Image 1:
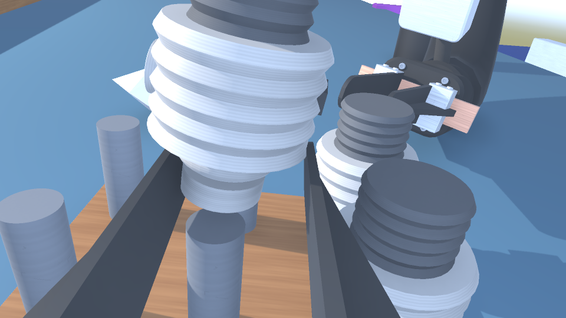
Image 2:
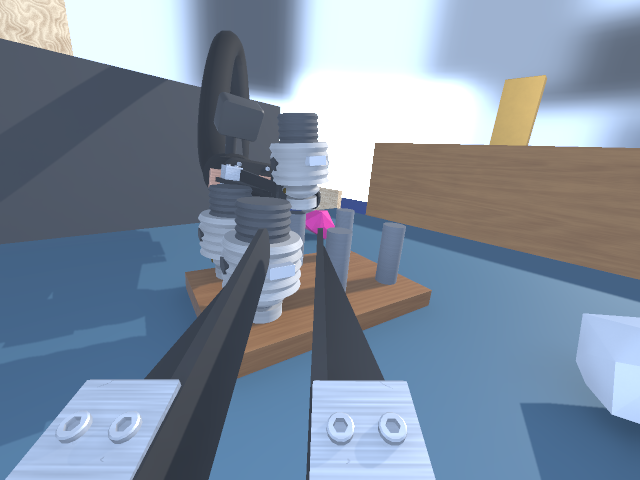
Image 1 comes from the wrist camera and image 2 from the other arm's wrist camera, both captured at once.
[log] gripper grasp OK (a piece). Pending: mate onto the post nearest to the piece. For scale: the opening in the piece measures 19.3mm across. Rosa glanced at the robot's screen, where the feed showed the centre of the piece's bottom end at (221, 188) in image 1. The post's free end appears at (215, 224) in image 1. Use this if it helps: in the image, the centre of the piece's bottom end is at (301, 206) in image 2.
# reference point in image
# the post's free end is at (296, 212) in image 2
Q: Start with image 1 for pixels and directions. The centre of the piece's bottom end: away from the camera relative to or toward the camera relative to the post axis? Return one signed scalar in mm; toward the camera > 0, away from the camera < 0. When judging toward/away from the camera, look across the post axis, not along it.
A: -9.5
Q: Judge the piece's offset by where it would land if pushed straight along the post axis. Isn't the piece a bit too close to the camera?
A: No
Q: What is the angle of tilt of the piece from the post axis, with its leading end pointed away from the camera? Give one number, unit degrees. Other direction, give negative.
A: 1
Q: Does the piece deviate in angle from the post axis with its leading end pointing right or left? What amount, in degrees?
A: 7° left
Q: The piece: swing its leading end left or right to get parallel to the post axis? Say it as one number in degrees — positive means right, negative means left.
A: 7
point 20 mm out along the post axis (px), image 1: (216, 170)
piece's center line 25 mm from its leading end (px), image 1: (233, 120)
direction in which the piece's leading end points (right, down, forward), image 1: [-0.22, 0.86, 0.47]
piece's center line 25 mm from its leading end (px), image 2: (300, 177)
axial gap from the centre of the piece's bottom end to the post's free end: 7.4 mm
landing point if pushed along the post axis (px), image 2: (301, 214)
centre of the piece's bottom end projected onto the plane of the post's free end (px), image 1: (220, 206)
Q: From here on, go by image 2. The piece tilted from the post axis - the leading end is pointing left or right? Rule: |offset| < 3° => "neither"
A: right
